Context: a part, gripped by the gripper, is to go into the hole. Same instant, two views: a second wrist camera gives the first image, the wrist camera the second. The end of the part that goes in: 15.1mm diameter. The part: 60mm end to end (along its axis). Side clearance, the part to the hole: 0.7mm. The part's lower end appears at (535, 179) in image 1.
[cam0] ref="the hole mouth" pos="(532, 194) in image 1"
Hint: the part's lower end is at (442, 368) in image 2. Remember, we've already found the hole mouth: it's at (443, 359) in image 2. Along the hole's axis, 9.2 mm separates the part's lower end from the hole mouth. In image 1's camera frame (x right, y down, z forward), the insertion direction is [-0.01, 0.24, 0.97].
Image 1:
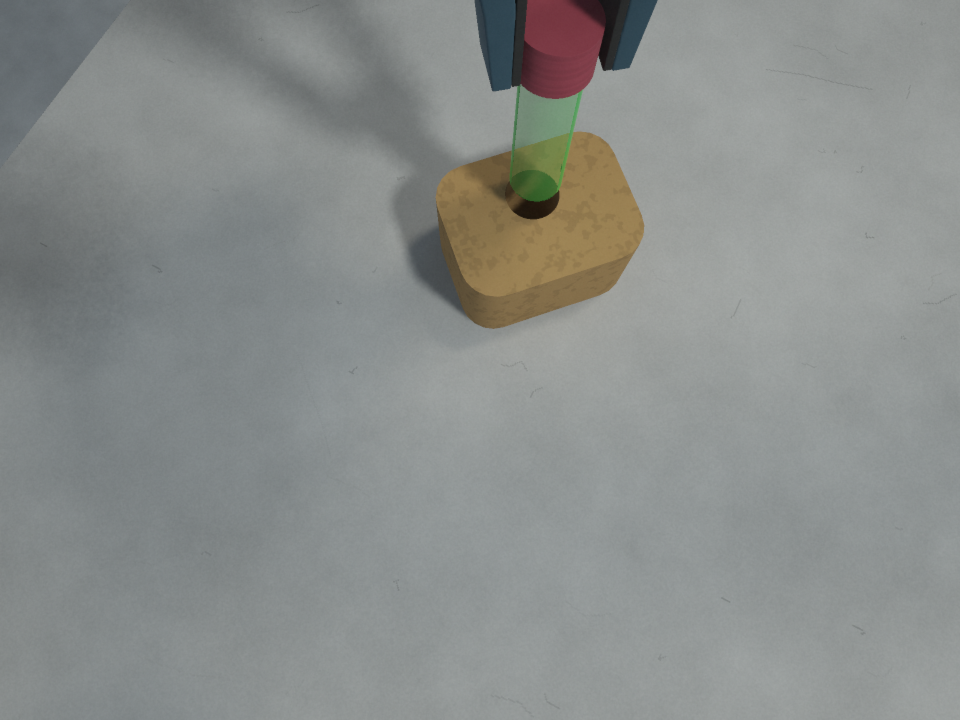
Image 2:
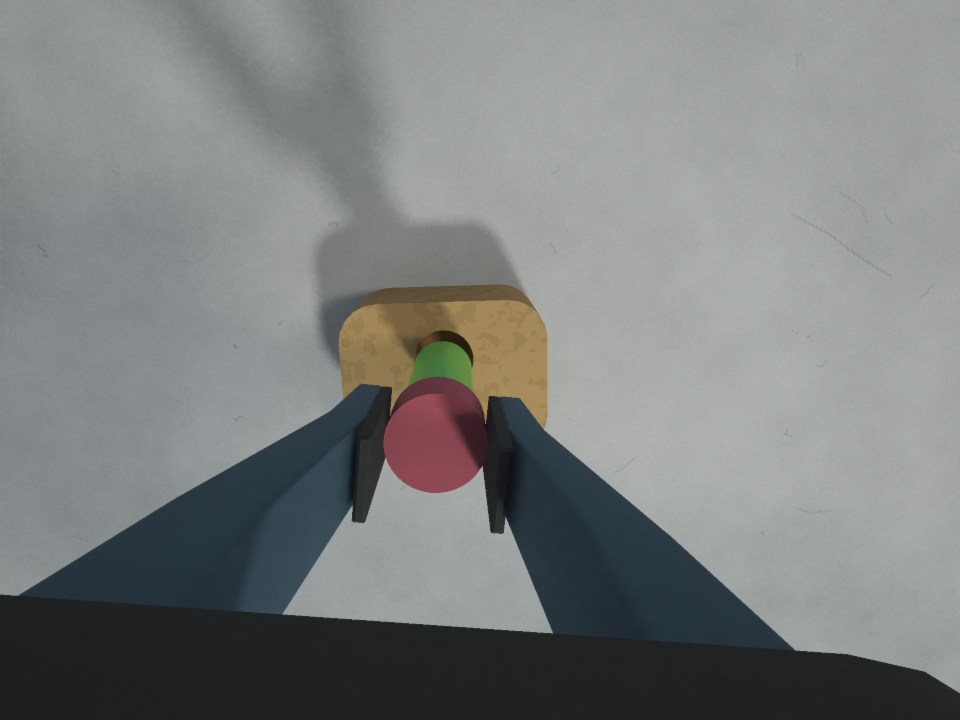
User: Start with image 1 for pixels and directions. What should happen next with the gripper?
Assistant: Tilt the part's rear end 2.0° toward the camera, pivoting on its tip. Then push it straight in.
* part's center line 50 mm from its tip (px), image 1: (555, 54)
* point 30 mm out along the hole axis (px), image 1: (542, 138)
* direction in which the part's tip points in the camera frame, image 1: [0.00, 0.28, 0.96]
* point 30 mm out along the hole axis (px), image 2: (440, 390)
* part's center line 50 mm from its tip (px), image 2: (437, 426)
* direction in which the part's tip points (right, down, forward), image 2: [-0.03, -0.21, 0.98]
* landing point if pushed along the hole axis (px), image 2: (443, 360)
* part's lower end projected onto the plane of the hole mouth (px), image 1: (532, 195)
